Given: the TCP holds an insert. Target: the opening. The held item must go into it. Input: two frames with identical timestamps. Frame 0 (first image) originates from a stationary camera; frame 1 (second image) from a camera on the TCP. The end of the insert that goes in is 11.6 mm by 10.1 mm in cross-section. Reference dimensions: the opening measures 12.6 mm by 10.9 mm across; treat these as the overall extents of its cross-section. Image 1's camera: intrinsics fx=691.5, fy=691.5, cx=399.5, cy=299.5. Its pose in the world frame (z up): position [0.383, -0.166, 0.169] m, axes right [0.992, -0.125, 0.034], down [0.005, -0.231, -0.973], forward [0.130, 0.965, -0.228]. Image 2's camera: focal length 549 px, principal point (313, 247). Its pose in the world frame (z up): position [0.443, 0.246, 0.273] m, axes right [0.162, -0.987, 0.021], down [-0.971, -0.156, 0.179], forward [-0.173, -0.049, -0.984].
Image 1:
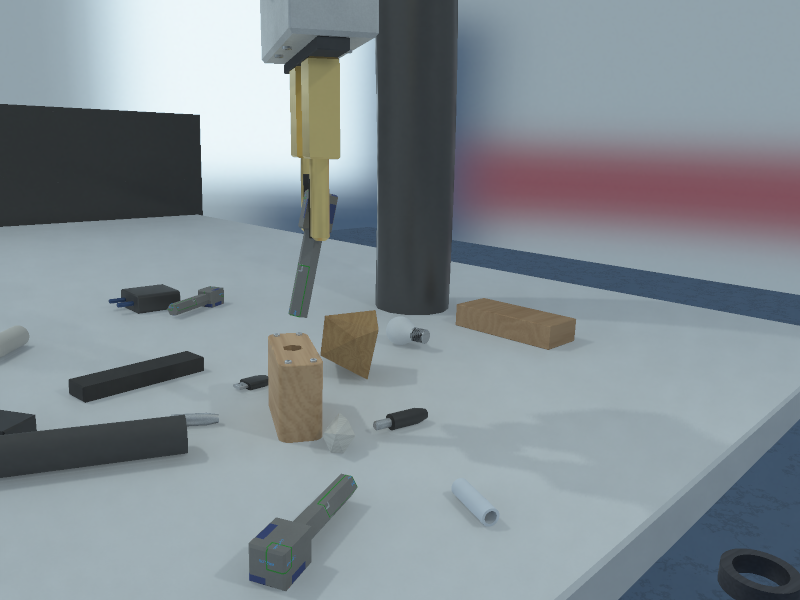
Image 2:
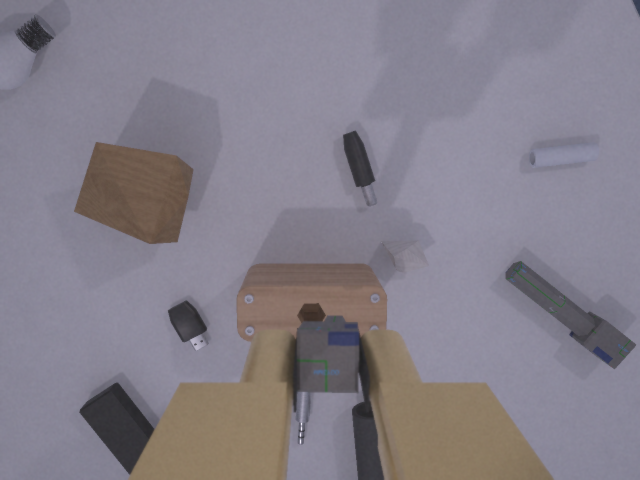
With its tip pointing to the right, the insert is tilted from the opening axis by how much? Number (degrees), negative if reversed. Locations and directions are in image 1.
-11
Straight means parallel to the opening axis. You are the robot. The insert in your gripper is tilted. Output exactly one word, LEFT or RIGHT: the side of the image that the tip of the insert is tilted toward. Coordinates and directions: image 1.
LEFT
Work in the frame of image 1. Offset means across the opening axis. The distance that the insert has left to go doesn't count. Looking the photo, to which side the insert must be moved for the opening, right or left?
Left
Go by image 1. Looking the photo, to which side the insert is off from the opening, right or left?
Right
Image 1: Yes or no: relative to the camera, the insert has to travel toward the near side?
No
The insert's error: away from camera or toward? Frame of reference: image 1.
Toward the camera.
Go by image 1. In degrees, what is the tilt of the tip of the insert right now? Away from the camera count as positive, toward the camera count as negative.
-7°
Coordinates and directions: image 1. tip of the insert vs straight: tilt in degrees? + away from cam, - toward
-7°
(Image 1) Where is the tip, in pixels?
(297, 315)
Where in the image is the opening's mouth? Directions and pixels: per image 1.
(292, 347)
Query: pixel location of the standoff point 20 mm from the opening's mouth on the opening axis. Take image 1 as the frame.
(292, 315)
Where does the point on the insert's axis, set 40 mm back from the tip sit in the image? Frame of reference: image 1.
(310, 247)
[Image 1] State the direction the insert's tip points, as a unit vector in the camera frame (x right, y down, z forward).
[-0.20, 0.98, 0.08]
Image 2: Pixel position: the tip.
(334, 328)
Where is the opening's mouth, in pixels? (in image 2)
(311, 315)
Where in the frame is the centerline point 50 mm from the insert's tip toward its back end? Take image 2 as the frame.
(330, 348)
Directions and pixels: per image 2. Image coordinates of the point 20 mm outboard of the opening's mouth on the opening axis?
(312, 330)
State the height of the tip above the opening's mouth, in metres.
0.0219 m
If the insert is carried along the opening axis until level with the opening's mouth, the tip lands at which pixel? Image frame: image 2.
(331, 311)
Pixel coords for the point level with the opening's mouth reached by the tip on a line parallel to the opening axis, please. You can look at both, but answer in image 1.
(297, 352)
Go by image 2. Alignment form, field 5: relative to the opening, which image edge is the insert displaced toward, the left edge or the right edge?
Right edge
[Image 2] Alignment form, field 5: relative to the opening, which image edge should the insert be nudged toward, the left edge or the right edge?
Left edge
